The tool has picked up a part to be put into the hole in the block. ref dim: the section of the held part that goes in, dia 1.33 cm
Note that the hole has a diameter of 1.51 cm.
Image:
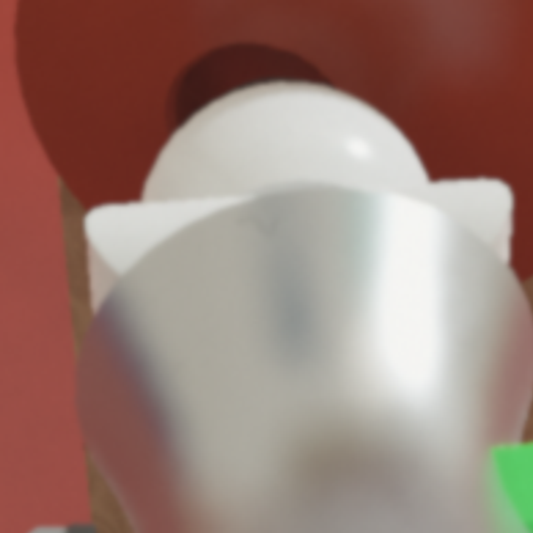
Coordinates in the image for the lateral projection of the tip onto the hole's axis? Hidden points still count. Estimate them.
(250, 137)
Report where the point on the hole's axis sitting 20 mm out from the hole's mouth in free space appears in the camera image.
(221, 270)
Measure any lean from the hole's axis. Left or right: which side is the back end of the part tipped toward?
Right
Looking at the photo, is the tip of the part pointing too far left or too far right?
It's pointing too far left.
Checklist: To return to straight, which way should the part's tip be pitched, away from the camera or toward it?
The tip should be pitched 5.8° toward the camera.
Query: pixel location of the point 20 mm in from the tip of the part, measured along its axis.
(295, 281)
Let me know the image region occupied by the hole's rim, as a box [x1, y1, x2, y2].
[173, 50, 336, 185]
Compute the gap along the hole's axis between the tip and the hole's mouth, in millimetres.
2.7
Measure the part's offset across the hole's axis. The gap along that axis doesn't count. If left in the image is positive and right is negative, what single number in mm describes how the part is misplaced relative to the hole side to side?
-2.0 mm
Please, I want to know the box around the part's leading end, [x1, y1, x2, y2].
[203, 76, 342, 196]
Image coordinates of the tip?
(273, 137)
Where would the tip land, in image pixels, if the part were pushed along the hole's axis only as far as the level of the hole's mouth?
(277, 119)
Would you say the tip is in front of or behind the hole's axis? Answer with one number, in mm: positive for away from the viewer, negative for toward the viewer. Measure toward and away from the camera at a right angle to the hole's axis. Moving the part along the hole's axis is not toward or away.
-0.5
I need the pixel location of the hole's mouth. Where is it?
(254, 119)
